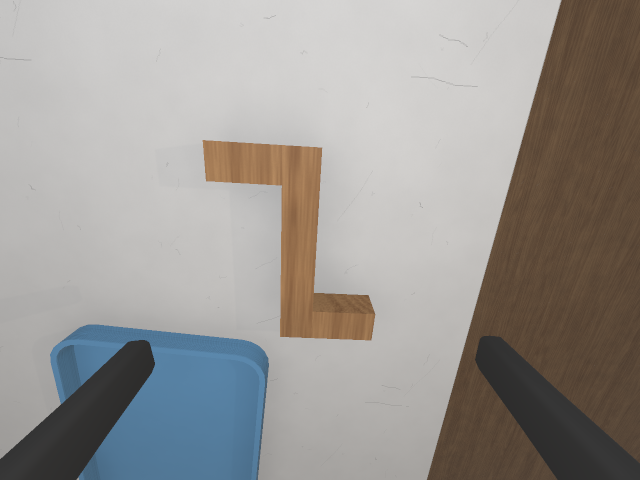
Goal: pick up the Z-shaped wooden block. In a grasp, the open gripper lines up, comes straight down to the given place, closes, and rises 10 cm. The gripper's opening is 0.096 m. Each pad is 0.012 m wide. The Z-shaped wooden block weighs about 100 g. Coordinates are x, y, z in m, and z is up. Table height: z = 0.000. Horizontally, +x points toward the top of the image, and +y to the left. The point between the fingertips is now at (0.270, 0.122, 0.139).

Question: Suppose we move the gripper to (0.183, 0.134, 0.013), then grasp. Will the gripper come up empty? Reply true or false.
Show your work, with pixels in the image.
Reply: Open fingertips: (247, 327) and (359, 326)
Their height above the table: 0.013 m
Way in: a finger hits the Z-shaped wooden block at (367, 340).
Answer: true
